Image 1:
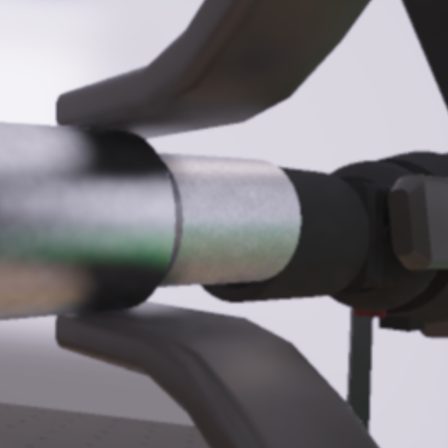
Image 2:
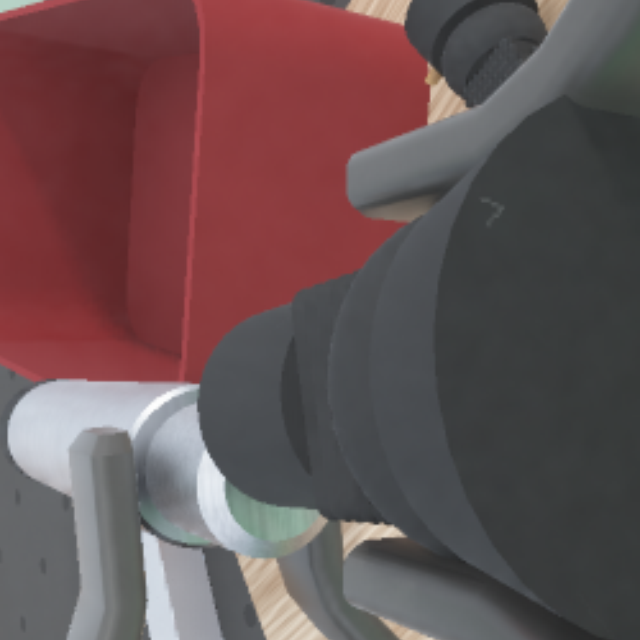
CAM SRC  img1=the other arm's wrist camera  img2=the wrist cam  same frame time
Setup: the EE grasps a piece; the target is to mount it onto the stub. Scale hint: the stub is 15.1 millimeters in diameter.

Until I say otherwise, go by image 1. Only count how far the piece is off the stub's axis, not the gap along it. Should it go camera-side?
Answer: Yes.
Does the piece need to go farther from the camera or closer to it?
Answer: Closer to the camera, by 7.3 mm.
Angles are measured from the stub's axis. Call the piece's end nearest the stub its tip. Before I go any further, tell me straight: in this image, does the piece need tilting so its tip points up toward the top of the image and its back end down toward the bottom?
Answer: No
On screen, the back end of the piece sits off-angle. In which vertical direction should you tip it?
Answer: Up
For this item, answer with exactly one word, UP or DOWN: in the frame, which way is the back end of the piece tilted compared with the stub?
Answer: DOWN
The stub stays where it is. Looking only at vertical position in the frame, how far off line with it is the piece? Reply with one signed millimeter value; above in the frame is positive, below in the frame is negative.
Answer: -1.6 mm
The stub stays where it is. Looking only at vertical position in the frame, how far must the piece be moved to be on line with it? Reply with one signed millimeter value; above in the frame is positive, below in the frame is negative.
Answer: +1.6 mm
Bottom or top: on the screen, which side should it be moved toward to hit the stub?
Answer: top
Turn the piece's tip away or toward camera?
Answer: away
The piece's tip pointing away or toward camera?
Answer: toward
